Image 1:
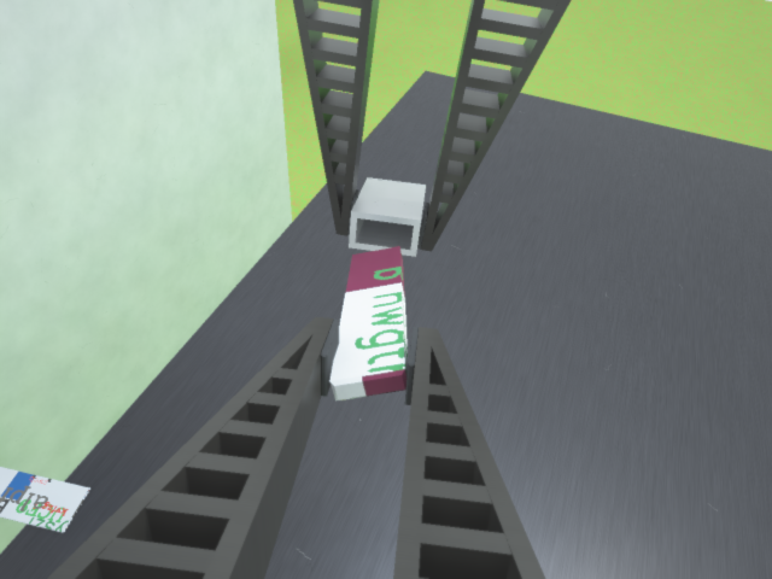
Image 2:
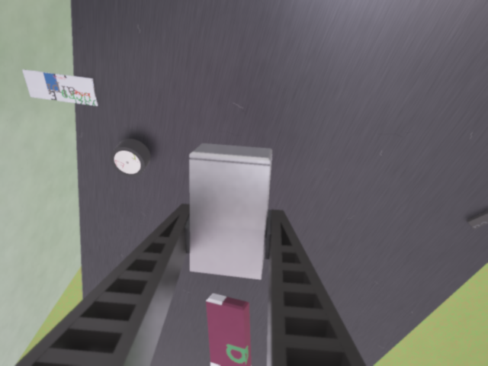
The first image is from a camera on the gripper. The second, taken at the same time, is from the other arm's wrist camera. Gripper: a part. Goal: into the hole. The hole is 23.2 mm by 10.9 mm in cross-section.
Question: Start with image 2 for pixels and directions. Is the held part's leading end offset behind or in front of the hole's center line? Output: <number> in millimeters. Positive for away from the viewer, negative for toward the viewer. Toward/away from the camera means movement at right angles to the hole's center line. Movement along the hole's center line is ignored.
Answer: 1

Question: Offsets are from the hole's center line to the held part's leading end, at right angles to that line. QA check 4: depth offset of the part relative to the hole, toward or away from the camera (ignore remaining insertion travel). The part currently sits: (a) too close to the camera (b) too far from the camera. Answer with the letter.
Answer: b

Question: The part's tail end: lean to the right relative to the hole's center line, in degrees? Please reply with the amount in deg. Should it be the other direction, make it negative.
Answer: 5

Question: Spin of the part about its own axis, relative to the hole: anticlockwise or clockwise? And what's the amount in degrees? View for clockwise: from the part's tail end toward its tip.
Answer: anticlockwise, 17 degrees

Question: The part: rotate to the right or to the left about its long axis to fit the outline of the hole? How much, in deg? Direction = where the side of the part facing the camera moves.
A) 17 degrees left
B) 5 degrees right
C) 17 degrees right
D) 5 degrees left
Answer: C

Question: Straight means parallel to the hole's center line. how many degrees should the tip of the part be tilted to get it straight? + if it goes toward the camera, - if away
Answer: +4°

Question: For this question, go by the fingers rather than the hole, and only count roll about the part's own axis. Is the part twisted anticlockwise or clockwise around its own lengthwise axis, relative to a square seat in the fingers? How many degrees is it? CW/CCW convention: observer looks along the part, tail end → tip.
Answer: anticlockwise, 14 degrees
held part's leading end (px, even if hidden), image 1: (377, 256)
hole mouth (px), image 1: (384, 234)
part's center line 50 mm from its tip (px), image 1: (373, 319)
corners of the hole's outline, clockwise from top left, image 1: (357, 218), (413, 225), (410, 250), (355, 242)
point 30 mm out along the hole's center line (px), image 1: (374, 265)
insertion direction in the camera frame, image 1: [0.11, -0.47, 0.88]
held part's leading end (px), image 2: (227, 299)
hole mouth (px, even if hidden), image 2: (228, 264)
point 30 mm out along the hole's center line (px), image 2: (226, 322)
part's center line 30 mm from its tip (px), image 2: (230, 356)
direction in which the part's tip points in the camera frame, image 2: [-0.04, -0.96, -0.27]
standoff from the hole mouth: 19 mm
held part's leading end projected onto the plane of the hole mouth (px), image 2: (228, 262)
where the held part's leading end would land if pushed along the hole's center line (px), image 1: (383, 237)

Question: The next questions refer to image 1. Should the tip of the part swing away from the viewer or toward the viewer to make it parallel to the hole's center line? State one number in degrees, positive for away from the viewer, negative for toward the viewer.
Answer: -4
